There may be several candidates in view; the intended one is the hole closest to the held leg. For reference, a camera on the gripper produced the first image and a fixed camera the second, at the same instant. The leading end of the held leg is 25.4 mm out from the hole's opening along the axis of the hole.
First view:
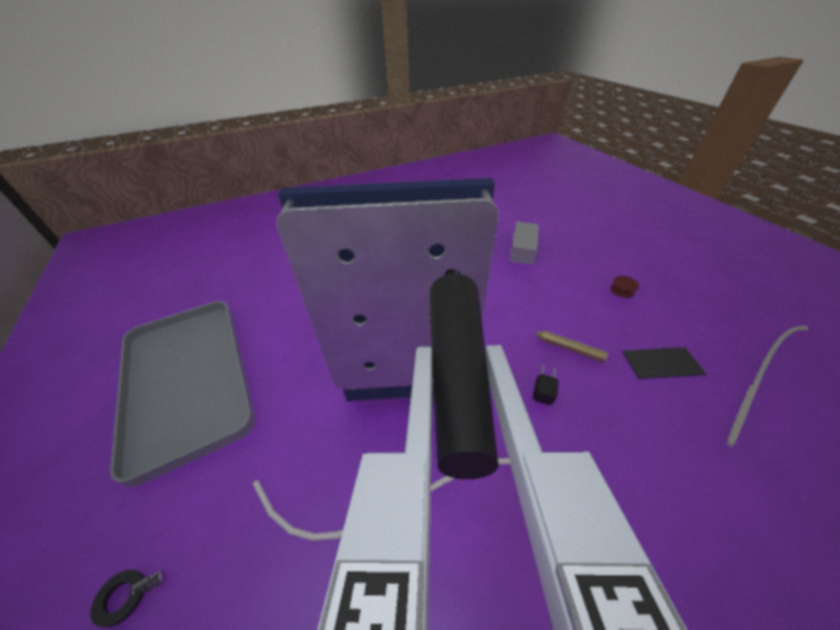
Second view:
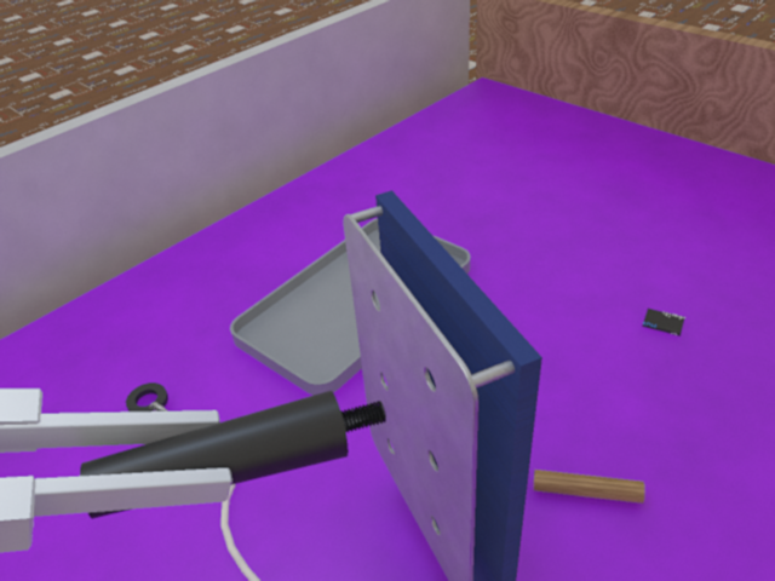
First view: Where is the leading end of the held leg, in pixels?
(452, 274)

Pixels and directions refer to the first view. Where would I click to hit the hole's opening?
(436, 251)

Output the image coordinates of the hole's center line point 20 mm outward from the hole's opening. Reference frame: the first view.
(440, 269)

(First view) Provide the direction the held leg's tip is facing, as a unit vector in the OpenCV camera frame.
[0.02, -0.65, 0.76]

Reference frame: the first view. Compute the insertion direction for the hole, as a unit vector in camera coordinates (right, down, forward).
[-0.06, -0.70, 0.71]

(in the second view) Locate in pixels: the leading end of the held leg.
(382, 411)

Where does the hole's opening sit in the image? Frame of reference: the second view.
(429, 379)

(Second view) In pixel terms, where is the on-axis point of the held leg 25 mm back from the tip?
(324, 426)

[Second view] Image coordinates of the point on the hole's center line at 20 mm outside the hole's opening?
(388, 395)

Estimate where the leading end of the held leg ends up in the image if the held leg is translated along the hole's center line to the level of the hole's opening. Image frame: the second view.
(437, 389)

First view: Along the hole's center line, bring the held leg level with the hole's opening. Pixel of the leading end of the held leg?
(447, 250)

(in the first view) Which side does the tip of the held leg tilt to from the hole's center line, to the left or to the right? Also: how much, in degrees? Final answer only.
4° right

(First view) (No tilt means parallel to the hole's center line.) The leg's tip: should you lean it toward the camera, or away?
toward

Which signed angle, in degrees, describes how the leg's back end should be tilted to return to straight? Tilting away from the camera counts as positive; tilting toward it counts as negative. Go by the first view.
+5°
